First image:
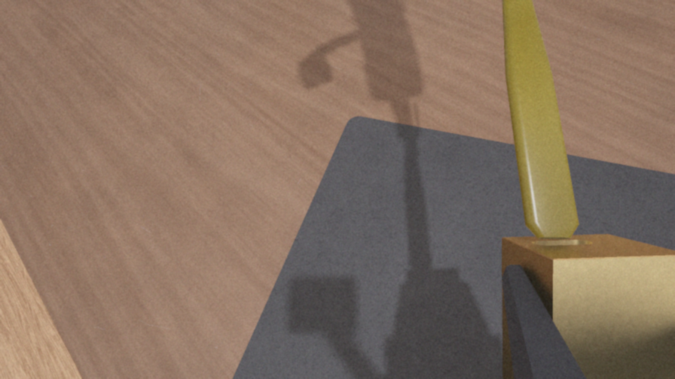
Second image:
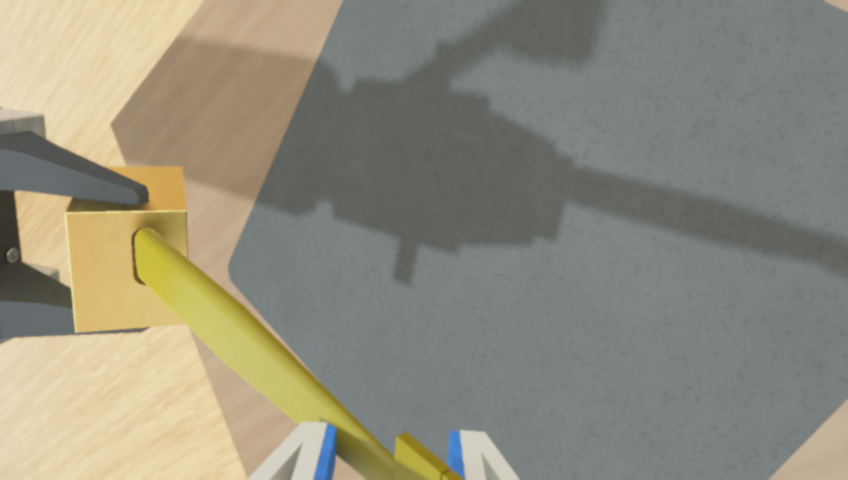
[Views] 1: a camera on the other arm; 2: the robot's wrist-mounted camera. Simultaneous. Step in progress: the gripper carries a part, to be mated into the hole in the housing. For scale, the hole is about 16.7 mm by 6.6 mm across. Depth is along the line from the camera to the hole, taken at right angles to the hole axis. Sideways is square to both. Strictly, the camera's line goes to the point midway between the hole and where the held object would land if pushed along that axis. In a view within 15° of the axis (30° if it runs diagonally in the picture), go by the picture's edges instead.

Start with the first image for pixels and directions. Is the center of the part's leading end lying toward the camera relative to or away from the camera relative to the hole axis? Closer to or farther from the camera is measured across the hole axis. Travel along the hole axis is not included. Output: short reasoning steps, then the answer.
The first image: leading end at (553, 238), hole at (562, 242)
The second image: leading end at (141, 249), hole at (145, 257)
Let g be the gap along the axis, d the offset away from the first image's camera, and s the offset to the right in the first image
s ≈ -2.1 mm
In the first image it looks 1.1 mm out along the axis: 0.98 g + 0.18 d = 1.1
In the second image it looks -1.2 mm across the axis (right is positive): 0.92 d - 0.39 s = -1.2
Solving: g = 1.5 mm, d = -2.2 mm
Final answer: Toward
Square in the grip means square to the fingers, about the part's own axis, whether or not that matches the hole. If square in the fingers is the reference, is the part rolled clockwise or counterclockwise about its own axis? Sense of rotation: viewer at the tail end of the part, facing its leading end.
Clockwise
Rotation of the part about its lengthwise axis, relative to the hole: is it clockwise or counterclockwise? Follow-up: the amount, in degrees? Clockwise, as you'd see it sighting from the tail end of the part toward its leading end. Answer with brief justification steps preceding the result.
Across its leading end, its midline runs from (538, 237) to (569, 238)
Matched to the hole, that would run from (538, 237) to (569, 238)
So it's rolled about 0°
Final answer: 0°
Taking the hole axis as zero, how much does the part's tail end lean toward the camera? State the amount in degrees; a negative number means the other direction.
-20
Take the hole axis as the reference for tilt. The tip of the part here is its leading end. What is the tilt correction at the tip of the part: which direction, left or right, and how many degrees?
Left, 8°
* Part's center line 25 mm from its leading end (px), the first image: (541, 158)
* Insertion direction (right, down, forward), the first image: [0.03, 1.00, 0.06]
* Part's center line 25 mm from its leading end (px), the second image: (178, 283)
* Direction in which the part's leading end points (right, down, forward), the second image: [-0.65, -0.32, 0.69]
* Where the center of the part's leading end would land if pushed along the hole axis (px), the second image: (141, 247)
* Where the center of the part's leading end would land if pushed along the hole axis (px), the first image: (553, 243)
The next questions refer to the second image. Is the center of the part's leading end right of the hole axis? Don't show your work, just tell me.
No
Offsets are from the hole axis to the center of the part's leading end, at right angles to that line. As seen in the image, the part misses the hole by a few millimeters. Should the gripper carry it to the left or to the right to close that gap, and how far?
To the right, 1.2 mm
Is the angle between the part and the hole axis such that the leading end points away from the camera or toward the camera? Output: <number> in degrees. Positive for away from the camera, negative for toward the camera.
0
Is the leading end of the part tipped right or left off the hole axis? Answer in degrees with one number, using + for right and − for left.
-22
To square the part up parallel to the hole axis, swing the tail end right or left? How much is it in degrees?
22° left
